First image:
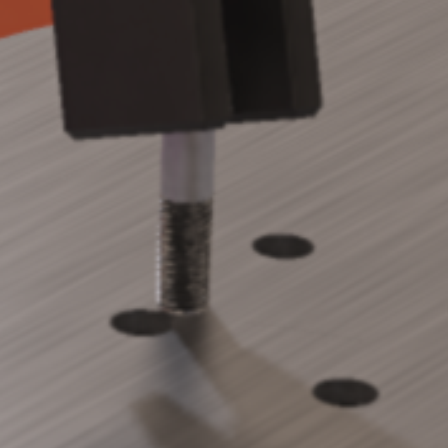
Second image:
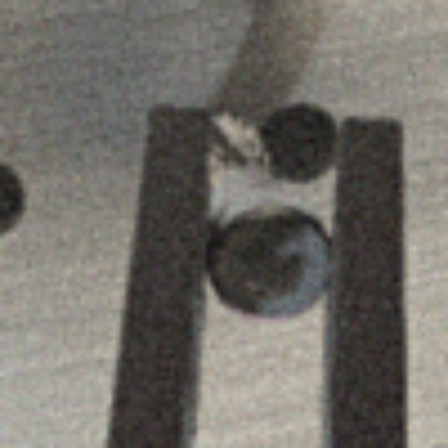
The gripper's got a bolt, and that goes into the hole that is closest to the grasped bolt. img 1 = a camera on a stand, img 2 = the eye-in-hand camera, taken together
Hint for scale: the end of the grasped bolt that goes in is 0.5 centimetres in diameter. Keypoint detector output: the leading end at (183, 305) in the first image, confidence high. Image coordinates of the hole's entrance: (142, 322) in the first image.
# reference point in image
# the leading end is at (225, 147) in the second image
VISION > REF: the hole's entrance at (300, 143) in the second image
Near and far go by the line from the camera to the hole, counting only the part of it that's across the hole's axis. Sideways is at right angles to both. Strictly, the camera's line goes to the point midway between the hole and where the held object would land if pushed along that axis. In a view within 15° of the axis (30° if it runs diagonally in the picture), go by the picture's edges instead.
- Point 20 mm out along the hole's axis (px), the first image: (149, 120)
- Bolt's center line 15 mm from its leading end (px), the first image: (187, 155)
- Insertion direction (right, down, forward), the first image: [-0.01, 0.92, 0.40]
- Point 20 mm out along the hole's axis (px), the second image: (347, 245)
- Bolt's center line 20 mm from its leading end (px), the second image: (266, 249)
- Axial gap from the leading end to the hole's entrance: 0 mm
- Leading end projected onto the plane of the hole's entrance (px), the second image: (224, 146)
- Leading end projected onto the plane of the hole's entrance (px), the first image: (183, 307)
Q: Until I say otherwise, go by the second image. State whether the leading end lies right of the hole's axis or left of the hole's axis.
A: Left
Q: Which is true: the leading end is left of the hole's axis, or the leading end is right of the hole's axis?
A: Left
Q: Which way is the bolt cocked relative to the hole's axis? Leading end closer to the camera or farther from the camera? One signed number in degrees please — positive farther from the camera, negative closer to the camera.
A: 0
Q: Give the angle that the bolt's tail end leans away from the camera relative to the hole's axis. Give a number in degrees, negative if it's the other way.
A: 0
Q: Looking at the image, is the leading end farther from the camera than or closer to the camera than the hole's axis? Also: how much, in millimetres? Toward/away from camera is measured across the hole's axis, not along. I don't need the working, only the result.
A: Closer, 2 mm
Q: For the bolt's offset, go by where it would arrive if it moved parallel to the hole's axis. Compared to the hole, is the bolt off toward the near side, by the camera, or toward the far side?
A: Toward the near side, 2 mm.
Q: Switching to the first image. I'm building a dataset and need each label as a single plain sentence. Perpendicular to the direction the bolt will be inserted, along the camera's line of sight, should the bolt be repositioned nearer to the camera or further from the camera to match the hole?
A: It should be repositioned nearer to the camera.
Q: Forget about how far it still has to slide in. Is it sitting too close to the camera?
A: No
